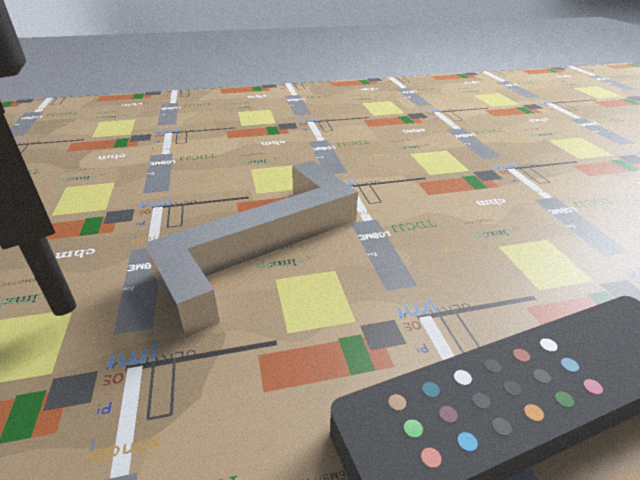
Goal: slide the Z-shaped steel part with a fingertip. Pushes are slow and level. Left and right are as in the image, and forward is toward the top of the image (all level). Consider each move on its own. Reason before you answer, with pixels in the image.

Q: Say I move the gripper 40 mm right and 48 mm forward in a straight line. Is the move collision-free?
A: Path of the gripper's tip: (63, 305) to (168, 249)
Height above the table: 14 mm to 14 mm
After 45 mm, a finger hits the Z-shaped steel part at (149, 250).
Answer: No

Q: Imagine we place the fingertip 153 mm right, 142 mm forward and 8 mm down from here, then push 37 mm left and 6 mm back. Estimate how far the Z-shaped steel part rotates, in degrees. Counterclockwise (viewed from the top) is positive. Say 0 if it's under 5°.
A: Center of mass: (262, 230)
Path: (344, 187) to (297, 190)
Looking along the push, its line passes 60 mm right of the center of mass.
Pushing on the right turns it counterclockwise.
Answer: 11

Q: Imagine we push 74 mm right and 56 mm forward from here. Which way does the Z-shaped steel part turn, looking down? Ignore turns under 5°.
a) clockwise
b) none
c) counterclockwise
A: Center of mass: (262, 230)
Path: (63, 305) to (225, 242)
The line of the push goes through the center of mass.
That leaves almost no lever to turn it.
Answer: b
